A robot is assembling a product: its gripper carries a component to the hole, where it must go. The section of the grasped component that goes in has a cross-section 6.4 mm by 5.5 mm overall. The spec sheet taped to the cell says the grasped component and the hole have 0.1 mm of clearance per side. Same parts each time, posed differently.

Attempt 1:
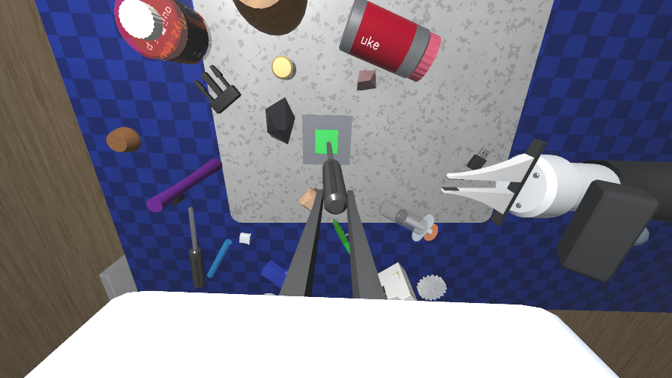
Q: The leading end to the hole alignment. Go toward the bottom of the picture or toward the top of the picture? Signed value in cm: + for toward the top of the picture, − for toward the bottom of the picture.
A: -0.14

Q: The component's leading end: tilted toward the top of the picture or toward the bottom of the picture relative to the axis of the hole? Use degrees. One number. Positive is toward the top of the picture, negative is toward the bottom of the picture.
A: +4

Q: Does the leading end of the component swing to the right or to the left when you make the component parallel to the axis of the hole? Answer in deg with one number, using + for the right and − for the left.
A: +2
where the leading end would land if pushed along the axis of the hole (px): x=328, y=142
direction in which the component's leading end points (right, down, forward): [-0.05, -0.43, 0.90]

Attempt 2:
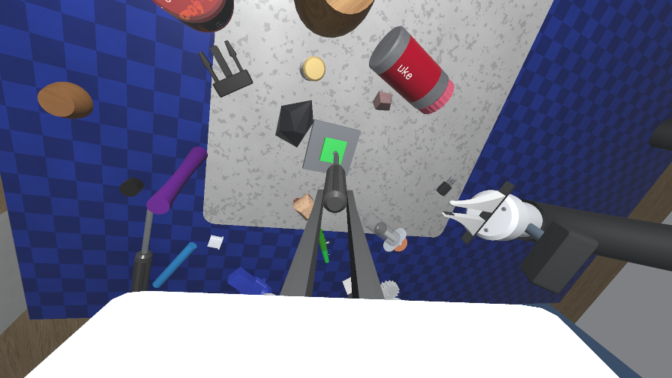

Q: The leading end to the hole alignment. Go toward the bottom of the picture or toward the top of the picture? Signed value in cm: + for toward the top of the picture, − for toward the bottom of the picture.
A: +0.01

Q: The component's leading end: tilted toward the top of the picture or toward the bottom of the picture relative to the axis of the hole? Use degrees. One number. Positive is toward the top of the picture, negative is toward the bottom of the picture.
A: -5

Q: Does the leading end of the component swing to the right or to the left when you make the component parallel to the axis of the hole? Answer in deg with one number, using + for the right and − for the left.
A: -16
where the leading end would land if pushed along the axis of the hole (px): x=335, y=153
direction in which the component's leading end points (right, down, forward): [0.02, -0.34, 0.94]

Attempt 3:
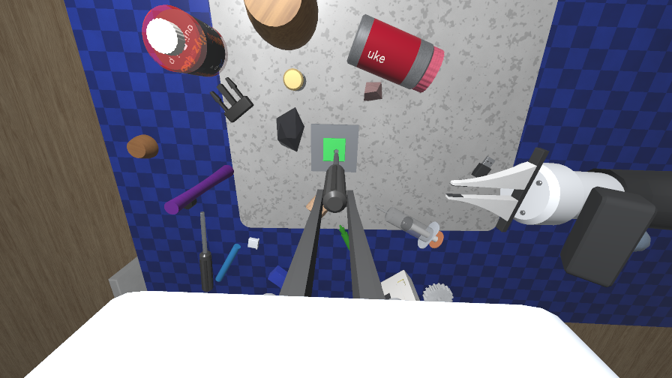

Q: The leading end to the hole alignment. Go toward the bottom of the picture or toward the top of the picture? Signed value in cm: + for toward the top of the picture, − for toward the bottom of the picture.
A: 0.00

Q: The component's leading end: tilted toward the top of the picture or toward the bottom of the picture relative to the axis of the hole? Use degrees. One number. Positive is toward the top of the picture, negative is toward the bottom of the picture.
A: 0

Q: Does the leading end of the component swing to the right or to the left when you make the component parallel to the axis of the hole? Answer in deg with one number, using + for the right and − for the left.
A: 0
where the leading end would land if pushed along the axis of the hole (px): x=336, y=151
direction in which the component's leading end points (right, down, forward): [0.02, -0.34, 0.94]

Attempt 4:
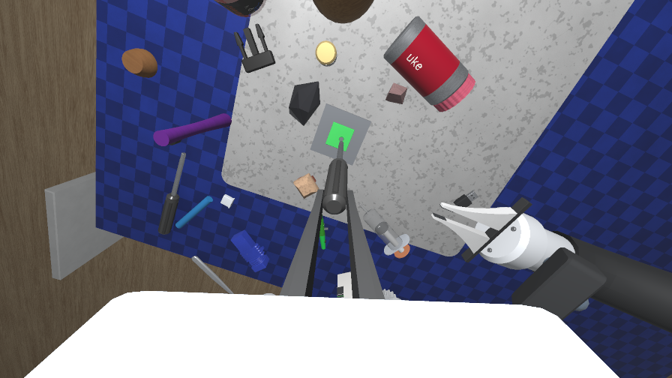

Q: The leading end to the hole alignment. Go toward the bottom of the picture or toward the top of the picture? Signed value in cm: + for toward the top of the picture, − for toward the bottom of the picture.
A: 0.00

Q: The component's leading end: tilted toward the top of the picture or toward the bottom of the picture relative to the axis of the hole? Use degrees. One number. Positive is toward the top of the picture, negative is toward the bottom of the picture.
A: +4

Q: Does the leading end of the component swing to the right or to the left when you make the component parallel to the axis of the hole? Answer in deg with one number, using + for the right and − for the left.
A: -2
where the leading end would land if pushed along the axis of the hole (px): x=341, y=139
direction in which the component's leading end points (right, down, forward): [0.07, -0.44, 0.89]
